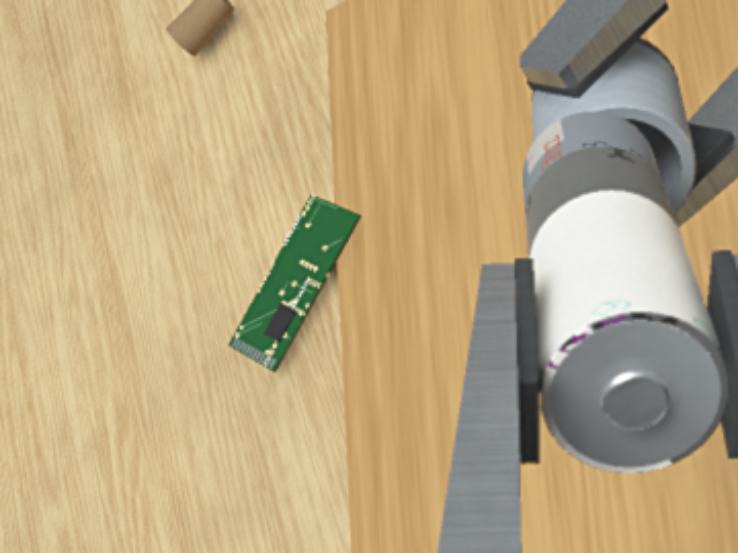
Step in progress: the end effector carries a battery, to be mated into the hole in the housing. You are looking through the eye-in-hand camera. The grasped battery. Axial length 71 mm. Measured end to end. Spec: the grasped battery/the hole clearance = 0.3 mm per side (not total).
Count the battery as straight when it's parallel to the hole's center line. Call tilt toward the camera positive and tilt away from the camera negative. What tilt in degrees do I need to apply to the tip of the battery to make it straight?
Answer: +12°

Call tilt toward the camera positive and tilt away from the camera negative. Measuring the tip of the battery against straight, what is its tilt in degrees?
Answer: -12°

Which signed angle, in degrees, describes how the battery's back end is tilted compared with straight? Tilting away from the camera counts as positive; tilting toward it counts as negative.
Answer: -12°

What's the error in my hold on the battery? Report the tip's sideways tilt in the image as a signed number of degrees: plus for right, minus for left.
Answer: -2°

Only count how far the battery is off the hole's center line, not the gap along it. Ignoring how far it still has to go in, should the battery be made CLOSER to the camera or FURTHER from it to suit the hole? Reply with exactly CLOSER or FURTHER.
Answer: FURTHER

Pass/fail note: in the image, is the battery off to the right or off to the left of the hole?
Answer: Off to the left

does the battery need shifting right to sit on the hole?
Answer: yes
